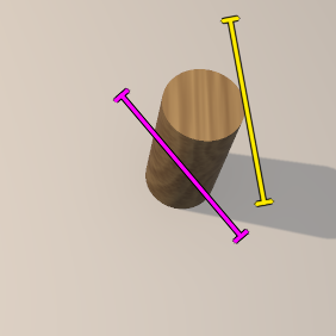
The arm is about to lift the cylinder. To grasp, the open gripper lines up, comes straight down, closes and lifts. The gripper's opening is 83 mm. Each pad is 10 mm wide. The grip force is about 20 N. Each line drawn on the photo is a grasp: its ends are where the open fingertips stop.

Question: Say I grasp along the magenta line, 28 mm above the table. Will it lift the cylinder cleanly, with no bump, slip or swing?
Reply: Yes
